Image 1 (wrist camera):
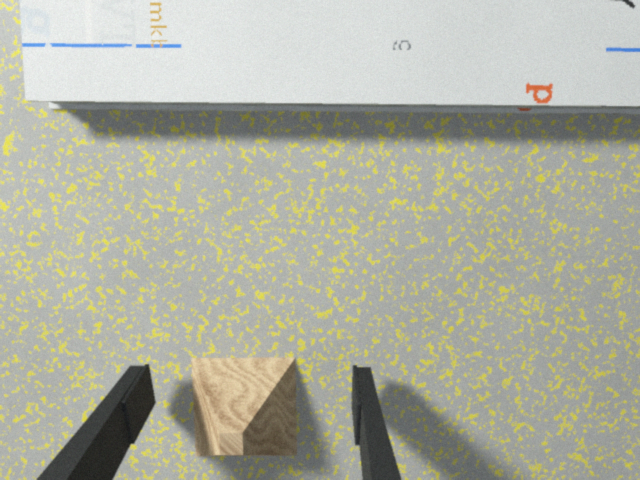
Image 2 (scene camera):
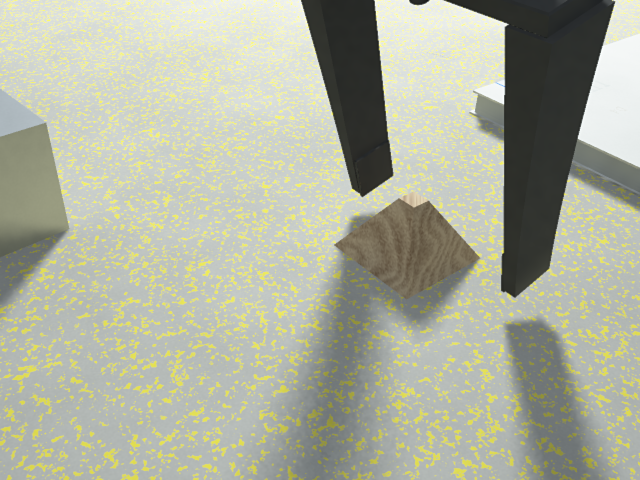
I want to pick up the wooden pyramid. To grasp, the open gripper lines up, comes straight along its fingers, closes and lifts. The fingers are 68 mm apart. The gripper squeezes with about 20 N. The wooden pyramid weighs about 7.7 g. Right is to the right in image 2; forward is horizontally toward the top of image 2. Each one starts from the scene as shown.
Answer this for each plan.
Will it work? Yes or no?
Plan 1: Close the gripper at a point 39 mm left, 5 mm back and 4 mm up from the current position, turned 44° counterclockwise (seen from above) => No
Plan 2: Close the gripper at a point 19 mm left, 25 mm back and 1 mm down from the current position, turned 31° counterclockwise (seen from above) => No
